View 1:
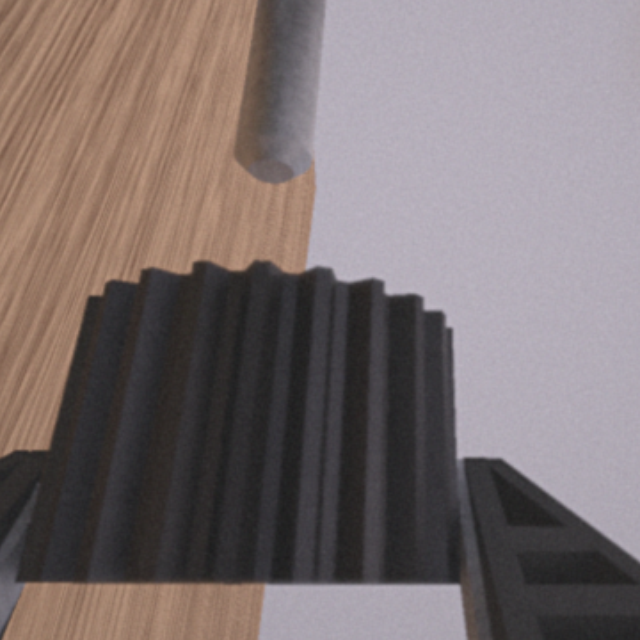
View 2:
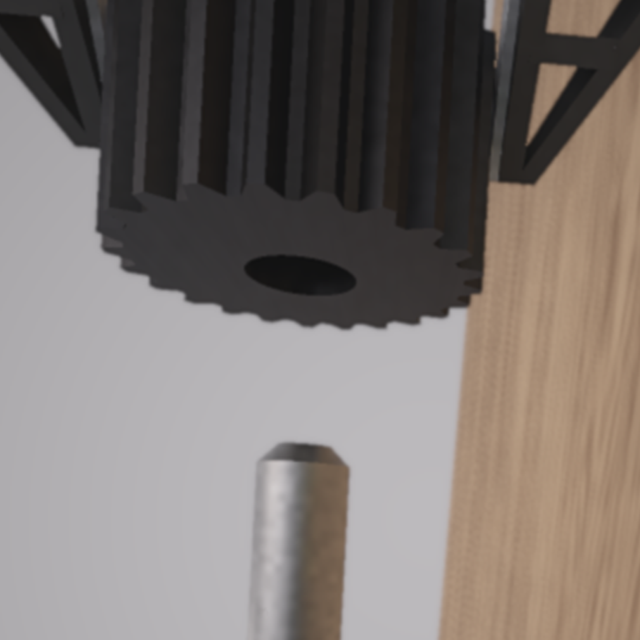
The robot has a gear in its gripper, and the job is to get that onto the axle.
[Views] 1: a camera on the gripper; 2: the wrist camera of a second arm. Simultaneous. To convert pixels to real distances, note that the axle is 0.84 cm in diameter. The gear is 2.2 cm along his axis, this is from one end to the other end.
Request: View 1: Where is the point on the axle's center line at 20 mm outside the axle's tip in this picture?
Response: x=249, y=354

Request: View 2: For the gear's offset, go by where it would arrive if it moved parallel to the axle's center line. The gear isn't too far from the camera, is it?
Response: Yes, it is.

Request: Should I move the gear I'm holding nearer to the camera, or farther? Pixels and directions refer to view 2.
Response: I should move it nearer.

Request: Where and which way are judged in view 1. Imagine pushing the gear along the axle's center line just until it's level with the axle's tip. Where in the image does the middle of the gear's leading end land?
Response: x=291, y=191

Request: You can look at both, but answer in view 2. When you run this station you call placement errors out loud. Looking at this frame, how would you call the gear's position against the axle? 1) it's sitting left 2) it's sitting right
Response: 1

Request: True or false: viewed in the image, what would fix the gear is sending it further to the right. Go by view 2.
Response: True

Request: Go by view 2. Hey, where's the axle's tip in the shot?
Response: x=304, y=445

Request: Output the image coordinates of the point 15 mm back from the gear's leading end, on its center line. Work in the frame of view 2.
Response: x=309, y=121

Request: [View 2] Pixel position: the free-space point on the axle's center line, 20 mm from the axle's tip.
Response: x=316, y=225

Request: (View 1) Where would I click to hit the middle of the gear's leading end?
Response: x=276, y=334

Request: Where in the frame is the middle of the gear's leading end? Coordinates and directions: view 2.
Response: x=301, y=277

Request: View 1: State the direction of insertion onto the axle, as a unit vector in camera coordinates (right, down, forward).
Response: [0.00, -0.87, 0.48]

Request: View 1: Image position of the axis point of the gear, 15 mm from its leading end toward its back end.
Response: x=259, y=496

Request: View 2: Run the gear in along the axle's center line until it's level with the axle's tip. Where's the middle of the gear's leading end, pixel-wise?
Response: x=292, y=448

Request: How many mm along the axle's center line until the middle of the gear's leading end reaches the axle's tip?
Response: 16.6 mm

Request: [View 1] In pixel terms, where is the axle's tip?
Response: x=271, y=172

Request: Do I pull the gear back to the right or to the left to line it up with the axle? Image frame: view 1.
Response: left

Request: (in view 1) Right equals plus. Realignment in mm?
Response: -2.3 mm
